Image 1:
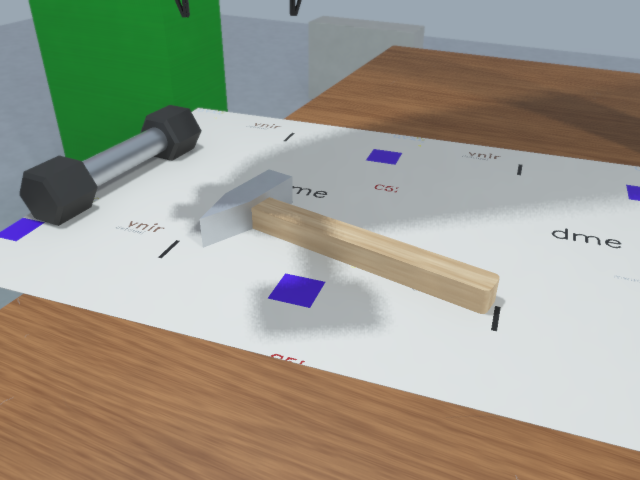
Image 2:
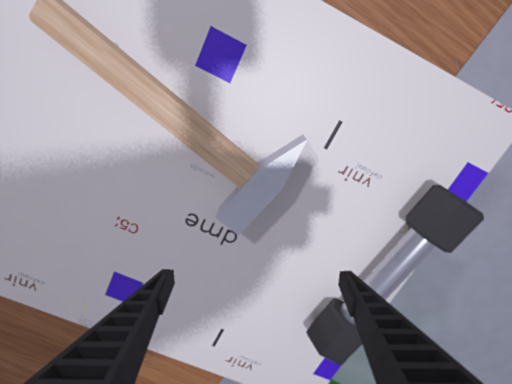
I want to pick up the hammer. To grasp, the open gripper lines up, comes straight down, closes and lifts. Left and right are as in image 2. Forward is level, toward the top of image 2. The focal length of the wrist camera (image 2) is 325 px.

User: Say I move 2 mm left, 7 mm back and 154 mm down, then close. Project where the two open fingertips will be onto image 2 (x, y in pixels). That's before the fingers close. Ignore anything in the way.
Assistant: (216, 176) and (292, 177)

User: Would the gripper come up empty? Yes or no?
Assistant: No
